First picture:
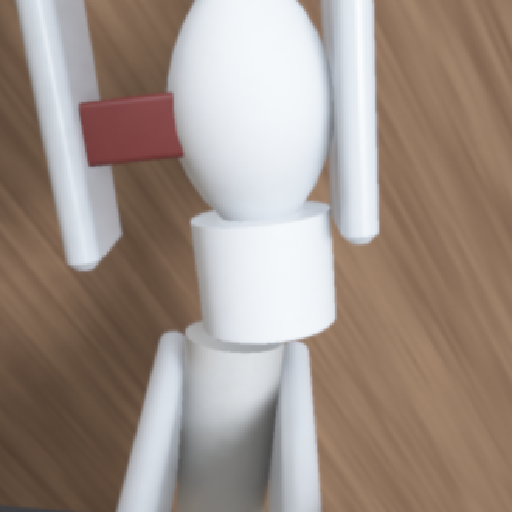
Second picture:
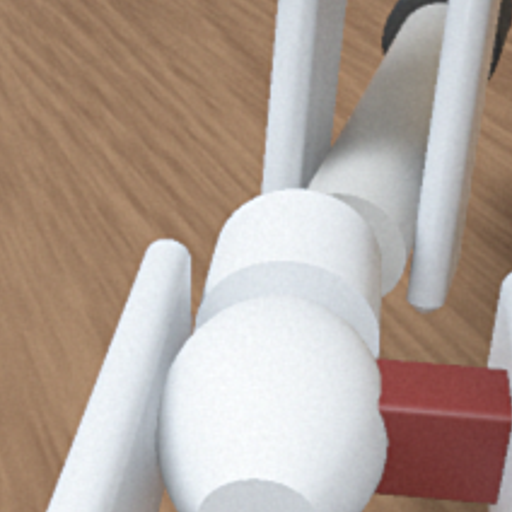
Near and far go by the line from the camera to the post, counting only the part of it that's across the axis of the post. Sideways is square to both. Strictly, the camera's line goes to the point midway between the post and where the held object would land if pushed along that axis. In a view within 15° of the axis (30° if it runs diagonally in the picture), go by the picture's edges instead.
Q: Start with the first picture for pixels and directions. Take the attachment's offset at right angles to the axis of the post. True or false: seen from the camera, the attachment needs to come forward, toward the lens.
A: True
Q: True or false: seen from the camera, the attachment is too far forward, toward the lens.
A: False
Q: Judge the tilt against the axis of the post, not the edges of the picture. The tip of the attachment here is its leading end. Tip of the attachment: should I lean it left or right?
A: Left.
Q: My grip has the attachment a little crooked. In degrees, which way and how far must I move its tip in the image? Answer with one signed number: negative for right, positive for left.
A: 10°
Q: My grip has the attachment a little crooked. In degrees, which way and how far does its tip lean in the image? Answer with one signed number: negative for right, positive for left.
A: -10°
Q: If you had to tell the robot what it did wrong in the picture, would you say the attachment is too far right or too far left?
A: I'd say it's too far right.
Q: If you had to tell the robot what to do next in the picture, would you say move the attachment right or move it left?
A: I'd say move it left.
